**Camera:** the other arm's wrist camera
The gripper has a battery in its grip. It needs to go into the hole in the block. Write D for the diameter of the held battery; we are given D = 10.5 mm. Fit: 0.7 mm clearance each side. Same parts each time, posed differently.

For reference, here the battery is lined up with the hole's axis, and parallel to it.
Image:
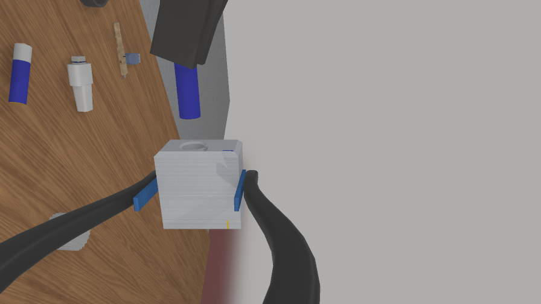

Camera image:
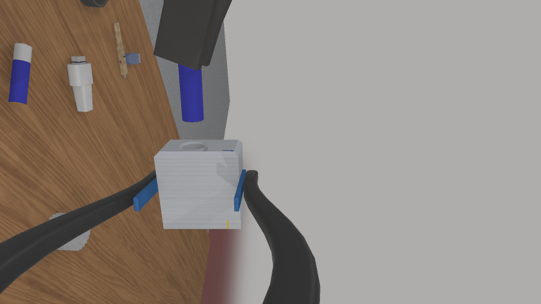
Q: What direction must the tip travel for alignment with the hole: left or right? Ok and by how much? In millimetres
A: 1.3 mm left
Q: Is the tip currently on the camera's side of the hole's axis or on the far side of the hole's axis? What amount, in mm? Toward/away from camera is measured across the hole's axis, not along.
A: 4.3 mm to the camera's side
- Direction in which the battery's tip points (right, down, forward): [-0.03, 0.93, 0.36]

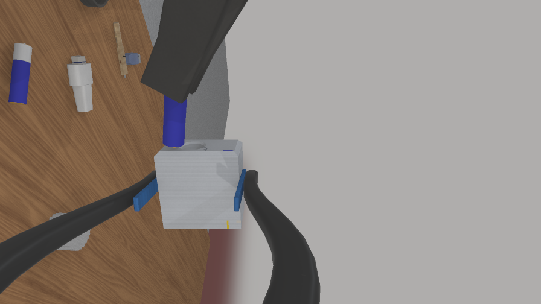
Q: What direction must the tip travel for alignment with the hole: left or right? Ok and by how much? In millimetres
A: 9.5 mm right
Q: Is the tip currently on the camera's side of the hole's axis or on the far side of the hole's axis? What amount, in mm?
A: 3.0 mm to the camera's side
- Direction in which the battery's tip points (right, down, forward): [-0.15, 0.92, 0.36]

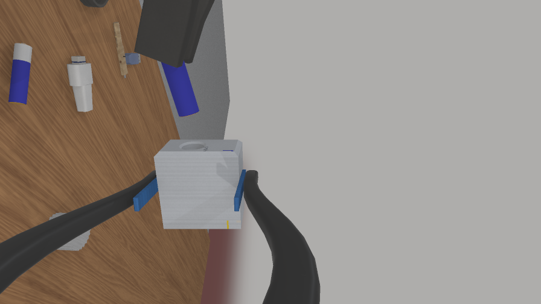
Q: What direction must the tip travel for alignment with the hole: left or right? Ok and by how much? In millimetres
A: 0.3 mm right
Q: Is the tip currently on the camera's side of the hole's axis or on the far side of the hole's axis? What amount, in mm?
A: 0.4 mm to the camera's side
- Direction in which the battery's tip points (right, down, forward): [0.22, 0.91, 0.34]

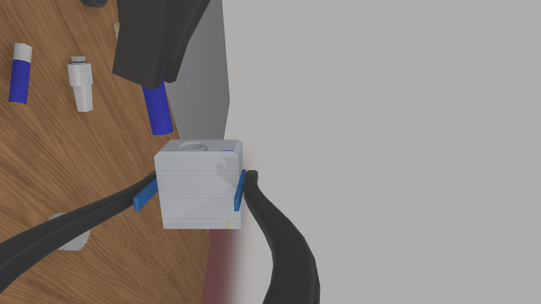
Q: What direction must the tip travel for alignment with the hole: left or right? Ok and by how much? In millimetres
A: 14.2 mm right
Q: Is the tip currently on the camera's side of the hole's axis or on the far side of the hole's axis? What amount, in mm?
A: 4.7 mm to the far side
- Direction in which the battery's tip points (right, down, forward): [0.08, 0.93, 0.35]

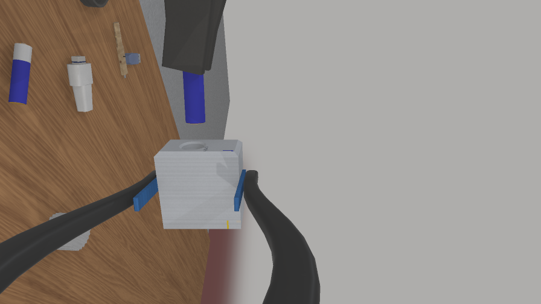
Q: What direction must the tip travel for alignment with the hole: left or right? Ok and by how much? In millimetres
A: 2.5 mm left
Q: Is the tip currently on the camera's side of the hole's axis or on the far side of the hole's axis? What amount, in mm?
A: 9.0 mm to the far side
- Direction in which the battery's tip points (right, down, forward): [-0.01, 0.97, 0.25]
